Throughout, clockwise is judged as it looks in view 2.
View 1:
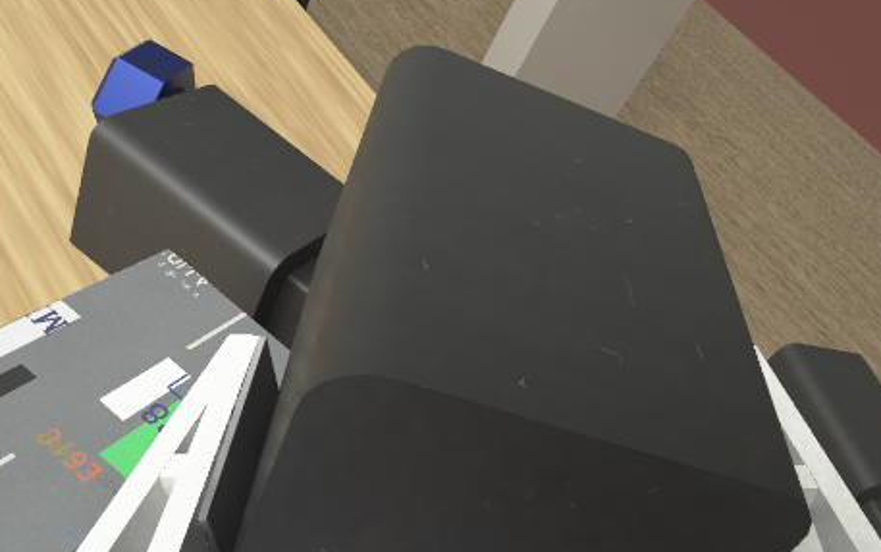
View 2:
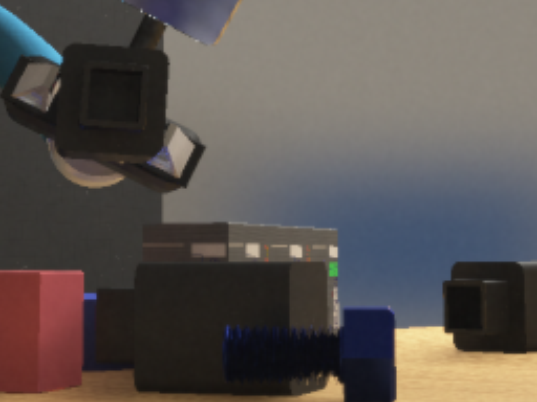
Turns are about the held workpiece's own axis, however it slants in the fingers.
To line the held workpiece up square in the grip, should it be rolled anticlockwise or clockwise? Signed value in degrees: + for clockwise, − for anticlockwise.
22
